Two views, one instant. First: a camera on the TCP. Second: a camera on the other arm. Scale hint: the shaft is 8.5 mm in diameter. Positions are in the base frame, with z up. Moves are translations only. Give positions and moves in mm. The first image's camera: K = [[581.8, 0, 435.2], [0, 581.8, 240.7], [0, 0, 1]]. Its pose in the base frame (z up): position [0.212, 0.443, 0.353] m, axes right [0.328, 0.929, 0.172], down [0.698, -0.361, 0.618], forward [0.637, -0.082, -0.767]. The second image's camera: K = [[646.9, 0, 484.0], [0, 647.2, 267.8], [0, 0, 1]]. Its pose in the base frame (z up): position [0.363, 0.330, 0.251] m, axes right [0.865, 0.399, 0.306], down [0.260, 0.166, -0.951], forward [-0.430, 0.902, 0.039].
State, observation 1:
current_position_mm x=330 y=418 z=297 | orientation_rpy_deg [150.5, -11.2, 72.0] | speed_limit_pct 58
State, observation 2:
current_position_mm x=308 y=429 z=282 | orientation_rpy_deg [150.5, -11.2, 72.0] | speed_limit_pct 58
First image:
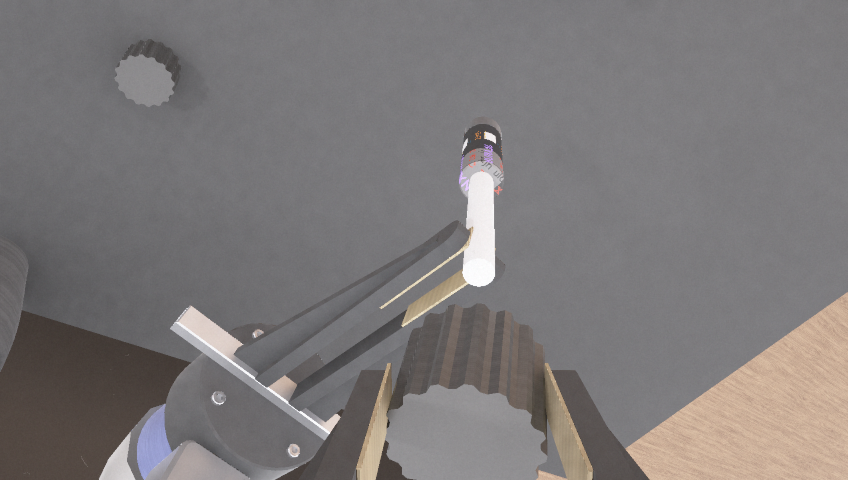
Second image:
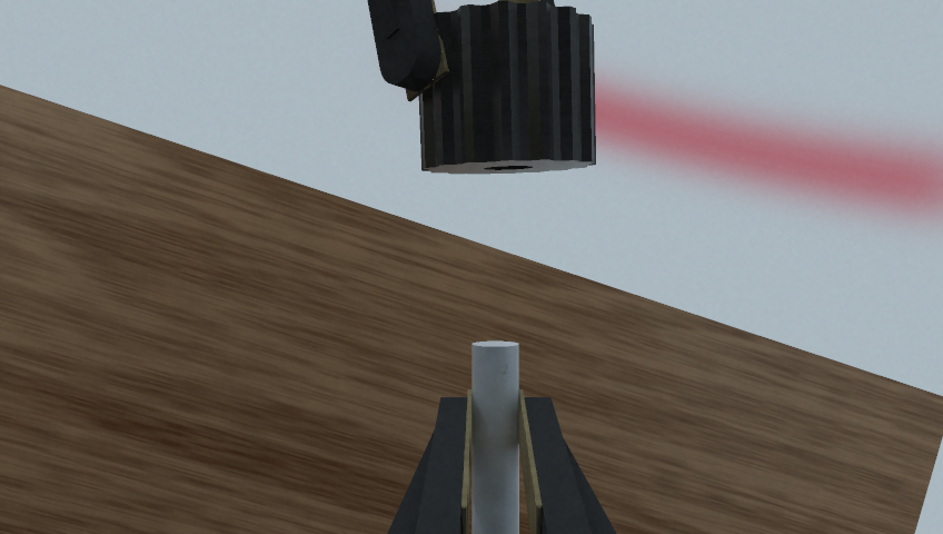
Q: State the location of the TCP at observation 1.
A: x=330 y=418 z=297
